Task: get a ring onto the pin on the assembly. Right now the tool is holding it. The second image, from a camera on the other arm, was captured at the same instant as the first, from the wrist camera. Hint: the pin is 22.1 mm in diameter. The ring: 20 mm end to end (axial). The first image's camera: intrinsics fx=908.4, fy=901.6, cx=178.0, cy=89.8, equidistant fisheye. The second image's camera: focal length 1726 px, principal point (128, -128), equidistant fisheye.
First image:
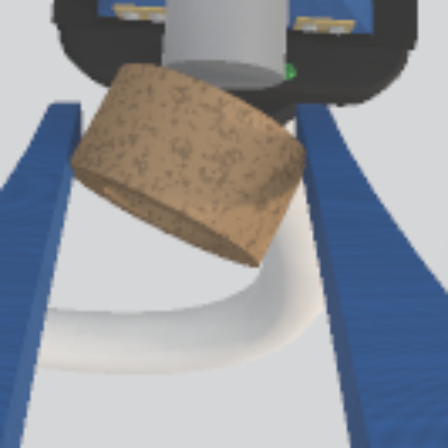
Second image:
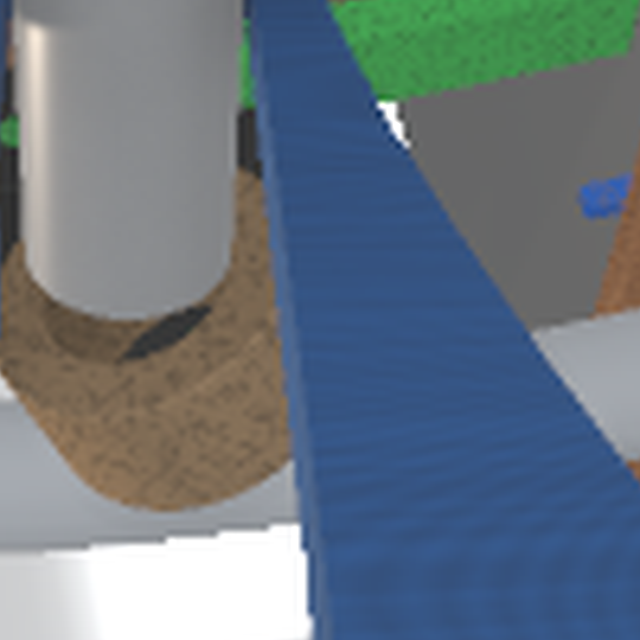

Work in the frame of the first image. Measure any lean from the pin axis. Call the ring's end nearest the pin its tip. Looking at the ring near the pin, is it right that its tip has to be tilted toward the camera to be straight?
Yes
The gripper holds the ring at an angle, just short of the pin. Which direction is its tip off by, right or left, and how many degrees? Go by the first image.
Right, 22 degrees
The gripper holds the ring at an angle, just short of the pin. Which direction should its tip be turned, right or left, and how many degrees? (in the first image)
Left, 22 degrees
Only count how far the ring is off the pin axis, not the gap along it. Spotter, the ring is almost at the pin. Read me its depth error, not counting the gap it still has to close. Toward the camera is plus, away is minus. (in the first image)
+3.2 mm
